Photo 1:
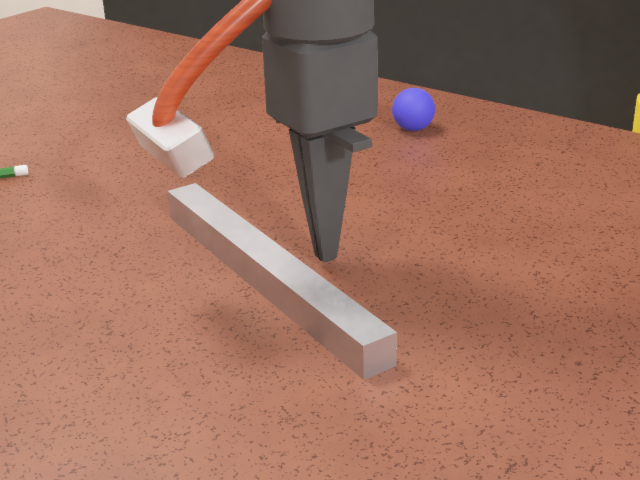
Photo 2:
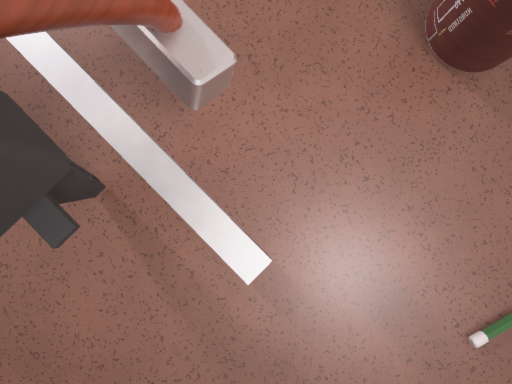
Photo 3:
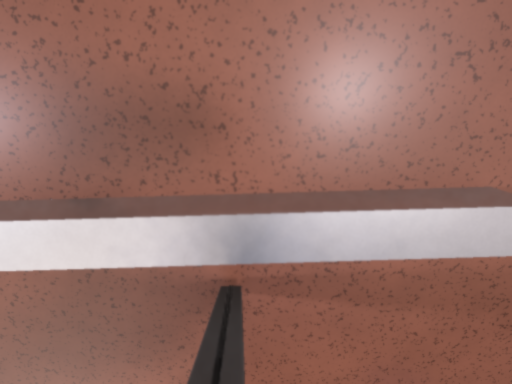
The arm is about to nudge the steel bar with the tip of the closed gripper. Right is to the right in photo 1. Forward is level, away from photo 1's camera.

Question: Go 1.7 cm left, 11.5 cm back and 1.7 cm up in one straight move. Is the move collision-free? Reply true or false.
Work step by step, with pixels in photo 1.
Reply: Path of the gripper's tip: (325, 258) to (296, 328)
Height above the table: 0.6 cm to 2.3 cm
After 4.0 cm, a finger hits the steel bar at (302, 263).
Answer: false
